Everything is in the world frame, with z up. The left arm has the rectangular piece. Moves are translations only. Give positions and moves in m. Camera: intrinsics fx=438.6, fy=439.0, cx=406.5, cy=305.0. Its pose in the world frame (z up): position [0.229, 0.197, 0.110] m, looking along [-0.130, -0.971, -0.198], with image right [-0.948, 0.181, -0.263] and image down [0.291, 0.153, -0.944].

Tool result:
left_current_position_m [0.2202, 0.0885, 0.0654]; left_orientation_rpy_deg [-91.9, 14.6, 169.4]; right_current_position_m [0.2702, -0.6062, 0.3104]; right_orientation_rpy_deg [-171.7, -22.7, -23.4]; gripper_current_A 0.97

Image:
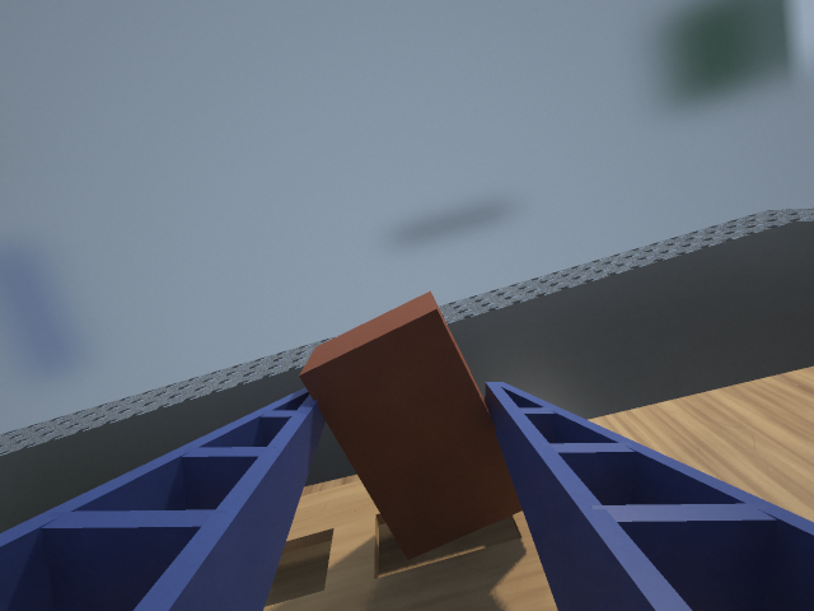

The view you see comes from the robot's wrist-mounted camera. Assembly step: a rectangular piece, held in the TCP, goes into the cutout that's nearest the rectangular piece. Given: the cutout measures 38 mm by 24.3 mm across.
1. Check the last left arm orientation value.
[-91.9, 14.6, 169.4]
